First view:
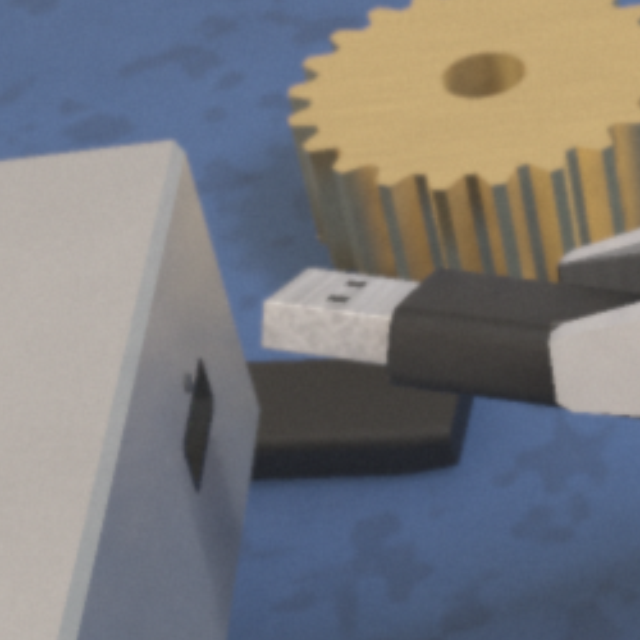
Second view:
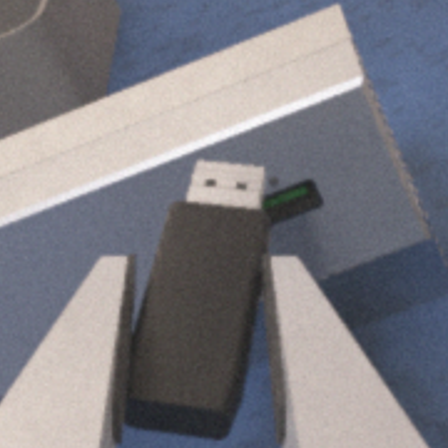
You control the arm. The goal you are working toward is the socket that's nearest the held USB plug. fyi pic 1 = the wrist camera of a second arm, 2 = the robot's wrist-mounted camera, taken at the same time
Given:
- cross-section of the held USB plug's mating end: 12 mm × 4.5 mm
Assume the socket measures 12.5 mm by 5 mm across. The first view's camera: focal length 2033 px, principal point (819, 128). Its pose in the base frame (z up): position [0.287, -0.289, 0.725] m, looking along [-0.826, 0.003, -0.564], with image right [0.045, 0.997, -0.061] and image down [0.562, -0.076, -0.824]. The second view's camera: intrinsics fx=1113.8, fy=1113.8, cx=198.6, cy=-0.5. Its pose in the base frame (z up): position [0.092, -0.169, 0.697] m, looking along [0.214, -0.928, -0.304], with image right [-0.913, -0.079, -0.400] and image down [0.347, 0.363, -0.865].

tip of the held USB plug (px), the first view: (284, 306)
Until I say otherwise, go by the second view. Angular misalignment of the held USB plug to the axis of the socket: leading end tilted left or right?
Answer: right
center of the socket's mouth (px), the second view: (284, 204)
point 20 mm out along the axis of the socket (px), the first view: (404, 396)
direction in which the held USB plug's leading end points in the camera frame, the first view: [-0.99, -0.12, 0.06]
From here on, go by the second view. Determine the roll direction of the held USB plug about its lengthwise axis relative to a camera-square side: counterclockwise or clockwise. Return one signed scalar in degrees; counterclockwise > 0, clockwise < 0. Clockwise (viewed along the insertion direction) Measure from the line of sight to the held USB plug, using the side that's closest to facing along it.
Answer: 10
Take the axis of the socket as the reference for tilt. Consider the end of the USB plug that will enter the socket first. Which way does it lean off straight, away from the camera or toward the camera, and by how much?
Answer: Toward the camera, 12°
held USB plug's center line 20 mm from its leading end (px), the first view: (498, 335)
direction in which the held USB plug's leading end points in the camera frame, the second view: [0.17, -0.52, 0.83]
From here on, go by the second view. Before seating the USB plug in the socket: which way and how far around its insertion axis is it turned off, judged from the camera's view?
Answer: clockwise 24°
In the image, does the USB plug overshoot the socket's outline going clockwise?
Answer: Yes.
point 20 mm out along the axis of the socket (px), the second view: (292, 263)
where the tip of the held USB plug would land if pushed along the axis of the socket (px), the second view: (229, 141)
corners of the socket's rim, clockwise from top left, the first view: (200, 362), (212, 400), (197, 487), (184, 448)
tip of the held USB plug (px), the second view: (231, 172)
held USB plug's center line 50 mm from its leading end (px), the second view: (176, 410)
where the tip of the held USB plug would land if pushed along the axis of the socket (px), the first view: (151, 324)
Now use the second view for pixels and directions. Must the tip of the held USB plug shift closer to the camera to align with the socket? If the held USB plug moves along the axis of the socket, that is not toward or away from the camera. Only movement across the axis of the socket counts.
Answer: no
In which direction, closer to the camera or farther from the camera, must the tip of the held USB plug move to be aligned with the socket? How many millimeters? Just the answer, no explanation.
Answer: farther, 14.2 mm
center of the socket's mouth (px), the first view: (198, 424)
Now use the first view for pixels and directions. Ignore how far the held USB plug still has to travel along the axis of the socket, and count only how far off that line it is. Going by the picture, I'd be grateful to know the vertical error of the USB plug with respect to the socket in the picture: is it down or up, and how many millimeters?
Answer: Up, 9.9 mm
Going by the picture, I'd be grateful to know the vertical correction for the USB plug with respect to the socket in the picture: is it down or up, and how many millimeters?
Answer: Down, 9.9 mm
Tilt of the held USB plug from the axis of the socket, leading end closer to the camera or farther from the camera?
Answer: farther
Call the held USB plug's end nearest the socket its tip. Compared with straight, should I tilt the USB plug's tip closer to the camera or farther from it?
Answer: Closer to the camera.
